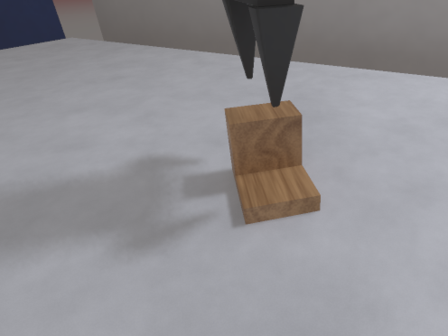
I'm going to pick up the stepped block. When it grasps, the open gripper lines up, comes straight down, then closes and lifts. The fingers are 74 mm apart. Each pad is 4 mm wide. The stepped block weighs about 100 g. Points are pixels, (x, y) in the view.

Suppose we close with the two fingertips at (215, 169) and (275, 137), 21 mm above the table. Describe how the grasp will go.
It slips out as the fingers close.
